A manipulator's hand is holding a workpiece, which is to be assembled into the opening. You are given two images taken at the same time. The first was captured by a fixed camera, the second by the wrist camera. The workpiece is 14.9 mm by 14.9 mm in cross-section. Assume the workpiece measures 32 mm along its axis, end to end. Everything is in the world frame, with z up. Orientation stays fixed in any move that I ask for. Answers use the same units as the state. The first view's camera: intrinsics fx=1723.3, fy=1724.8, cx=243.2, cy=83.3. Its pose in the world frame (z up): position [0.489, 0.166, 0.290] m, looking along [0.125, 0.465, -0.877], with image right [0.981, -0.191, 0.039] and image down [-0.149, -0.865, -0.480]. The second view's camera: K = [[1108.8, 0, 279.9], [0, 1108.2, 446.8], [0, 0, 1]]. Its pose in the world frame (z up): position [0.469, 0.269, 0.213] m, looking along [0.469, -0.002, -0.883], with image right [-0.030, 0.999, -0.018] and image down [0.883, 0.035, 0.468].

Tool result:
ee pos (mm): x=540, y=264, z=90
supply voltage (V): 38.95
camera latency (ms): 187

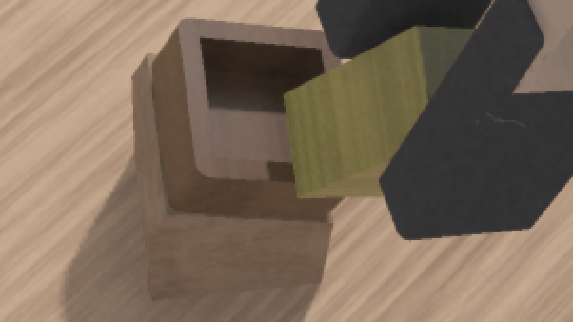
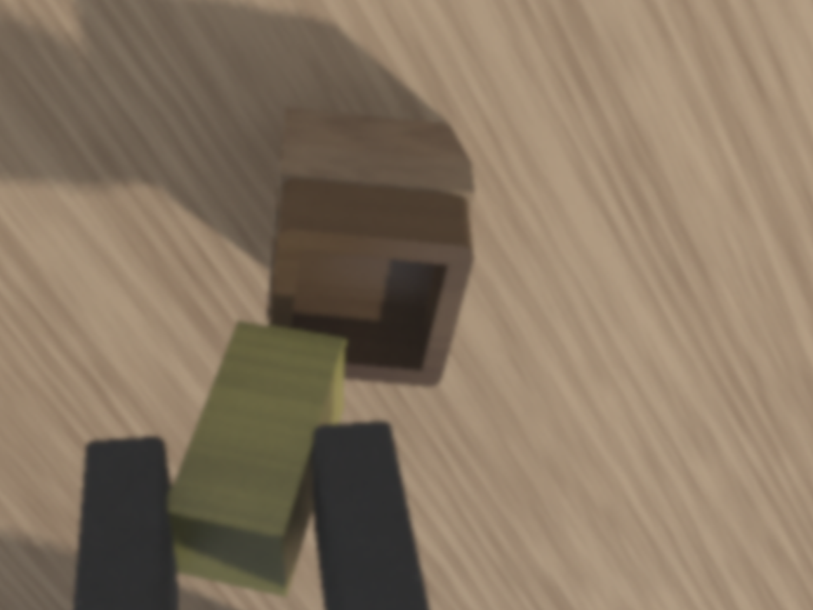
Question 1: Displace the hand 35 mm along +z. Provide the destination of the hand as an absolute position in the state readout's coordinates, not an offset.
x=540, y=264, z=125
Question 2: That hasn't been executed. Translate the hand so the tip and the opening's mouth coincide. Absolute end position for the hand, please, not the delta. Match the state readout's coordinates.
x=533, y=274, z=88
